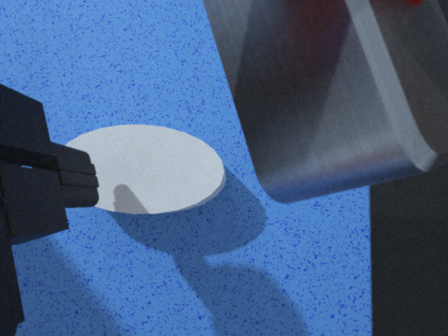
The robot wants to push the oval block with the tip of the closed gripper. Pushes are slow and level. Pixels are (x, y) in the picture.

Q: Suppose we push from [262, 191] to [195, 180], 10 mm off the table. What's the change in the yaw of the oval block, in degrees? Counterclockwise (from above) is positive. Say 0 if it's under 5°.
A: 0
